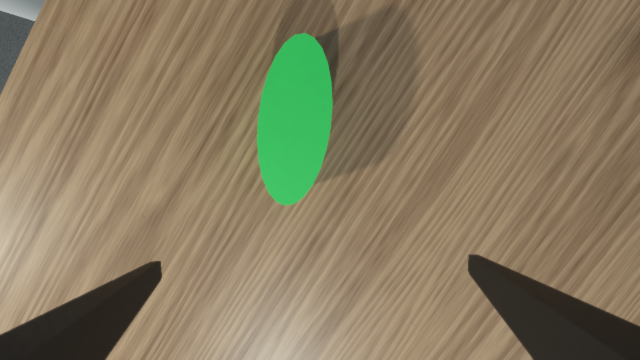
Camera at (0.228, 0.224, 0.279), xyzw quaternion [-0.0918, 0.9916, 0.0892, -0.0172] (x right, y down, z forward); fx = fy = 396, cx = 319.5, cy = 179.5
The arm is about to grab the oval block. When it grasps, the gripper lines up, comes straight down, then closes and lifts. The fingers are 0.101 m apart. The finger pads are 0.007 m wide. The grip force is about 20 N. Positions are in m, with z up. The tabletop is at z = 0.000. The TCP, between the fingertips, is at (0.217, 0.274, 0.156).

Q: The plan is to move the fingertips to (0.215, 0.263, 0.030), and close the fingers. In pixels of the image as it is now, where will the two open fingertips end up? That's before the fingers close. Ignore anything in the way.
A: (241, 174) and (400, 171)

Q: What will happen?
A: It's held firmly, and lifts cleanly.
